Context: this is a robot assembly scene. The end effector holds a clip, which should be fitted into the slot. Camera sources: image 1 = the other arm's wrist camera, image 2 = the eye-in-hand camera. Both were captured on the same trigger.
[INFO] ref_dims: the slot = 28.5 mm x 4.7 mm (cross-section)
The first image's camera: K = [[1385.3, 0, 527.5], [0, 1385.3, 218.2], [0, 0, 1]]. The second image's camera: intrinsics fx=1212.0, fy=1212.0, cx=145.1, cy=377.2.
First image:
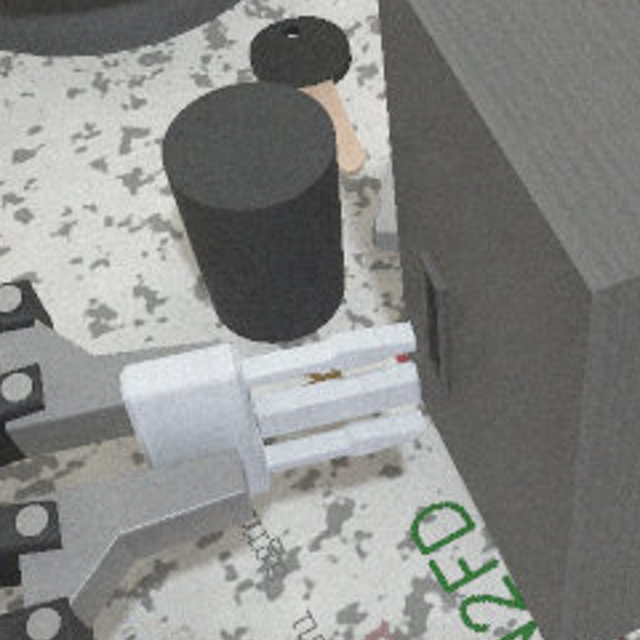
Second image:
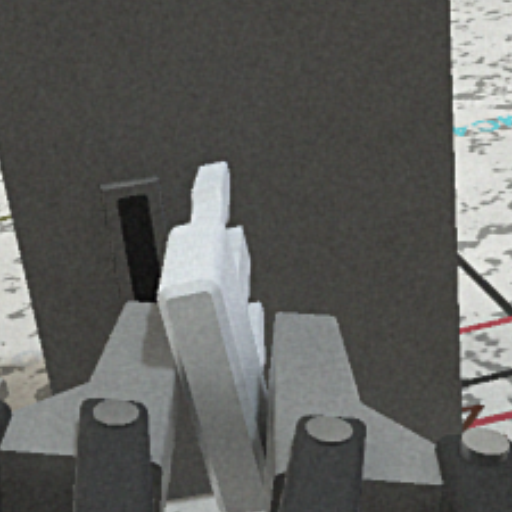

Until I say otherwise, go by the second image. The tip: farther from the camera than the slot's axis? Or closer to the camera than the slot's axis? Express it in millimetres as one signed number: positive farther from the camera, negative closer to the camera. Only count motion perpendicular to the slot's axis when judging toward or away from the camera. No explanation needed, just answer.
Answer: -6.2

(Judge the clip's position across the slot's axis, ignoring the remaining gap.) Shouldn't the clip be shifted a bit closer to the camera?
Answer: No

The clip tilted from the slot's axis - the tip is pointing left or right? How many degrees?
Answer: right, 10 degrees

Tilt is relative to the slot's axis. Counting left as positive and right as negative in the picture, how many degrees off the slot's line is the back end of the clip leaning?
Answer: 10°

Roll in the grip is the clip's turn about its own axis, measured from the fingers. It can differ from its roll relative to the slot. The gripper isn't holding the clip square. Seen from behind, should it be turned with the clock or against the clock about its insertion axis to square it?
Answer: It should be turned with the clock.

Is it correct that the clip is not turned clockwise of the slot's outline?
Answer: Yes
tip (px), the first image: (418, 380)
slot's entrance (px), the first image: (432, 328)
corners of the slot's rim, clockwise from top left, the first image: (424, 268), (435, 289), (440, 384), (430, 364)
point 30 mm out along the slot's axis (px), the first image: (264, 393)
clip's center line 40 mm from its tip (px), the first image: (164, 440)
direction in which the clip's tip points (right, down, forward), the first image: [0.96, -0.21, 0.18]
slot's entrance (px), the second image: (146, 283)
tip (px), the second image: (232, 244)
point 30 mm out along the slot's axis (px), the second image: (164, 381)
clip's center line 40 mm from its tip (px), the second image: (220, 394)
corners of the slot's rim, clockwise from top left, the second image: (115, 198), (147, 193), (175, 361), (146, 366)
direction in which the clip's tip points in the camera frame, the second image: [0.10, -0.52, 0.85]
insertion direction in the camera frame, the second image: [-0.07, -0.49, 0.87]
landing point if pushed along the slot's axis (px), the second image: (225, 223)
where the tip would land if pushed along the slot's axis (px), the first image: (463, 363)
